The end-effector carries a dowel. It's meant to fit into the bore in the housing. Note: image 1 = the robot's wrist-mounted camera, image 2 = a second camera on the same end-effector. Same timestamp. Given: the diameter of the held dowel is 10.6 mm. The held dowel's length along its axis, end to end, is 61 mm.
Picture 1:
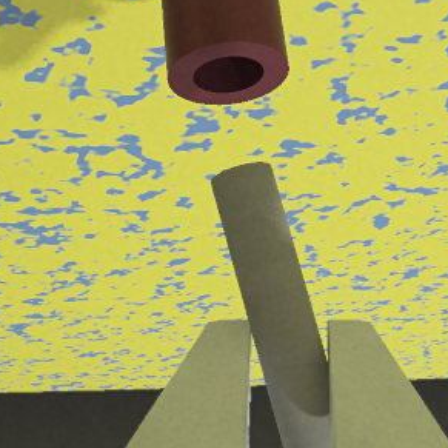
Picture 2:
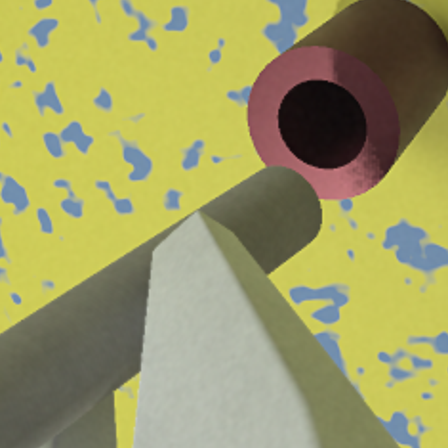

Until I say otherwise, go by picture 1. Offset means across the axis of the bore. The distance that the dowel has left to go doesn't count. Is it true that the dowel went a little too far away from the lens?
No
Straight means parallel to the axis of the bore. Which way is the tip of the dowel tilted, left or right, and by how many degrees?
Left, 8 degrees
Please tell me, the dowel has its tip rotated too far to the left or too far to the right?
Too far to the left.
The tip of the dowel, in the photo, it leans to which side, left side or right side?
left
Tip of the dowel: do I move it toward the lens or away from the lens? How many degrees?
Away from the lens, 7°
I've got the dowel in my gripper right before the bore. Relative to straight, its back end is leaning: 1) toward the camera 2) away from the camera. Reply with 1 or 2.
2
